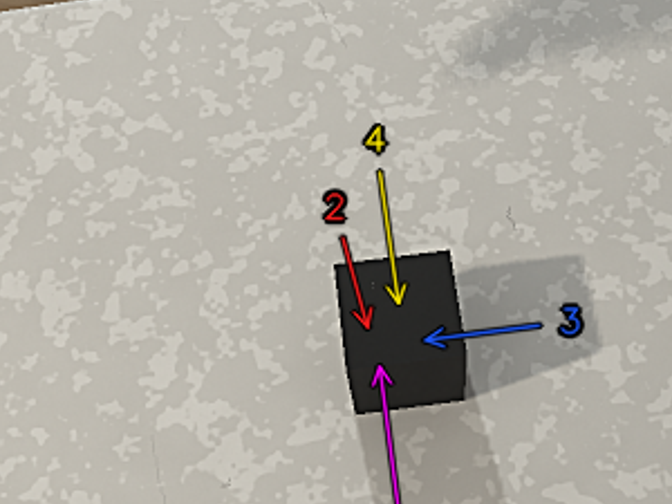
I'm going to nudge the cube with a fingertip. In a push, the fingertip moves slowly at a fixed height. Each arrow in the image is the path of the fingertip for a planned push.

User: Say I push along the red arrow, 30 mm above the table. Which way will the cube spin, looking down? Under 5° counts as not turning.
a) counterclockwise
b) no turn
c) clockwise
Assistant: a
